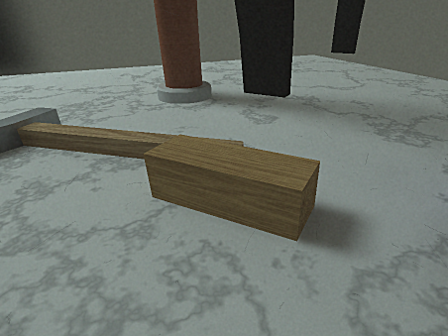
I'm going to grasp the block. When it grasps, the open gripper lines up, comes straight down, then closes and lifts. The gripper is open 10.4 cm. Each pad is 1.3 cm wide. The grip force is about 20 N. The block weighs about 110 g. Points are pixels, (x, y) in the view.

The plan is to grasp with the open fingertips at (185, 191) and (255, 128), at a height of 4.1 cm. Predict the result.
The fingers miss it, and close on air.
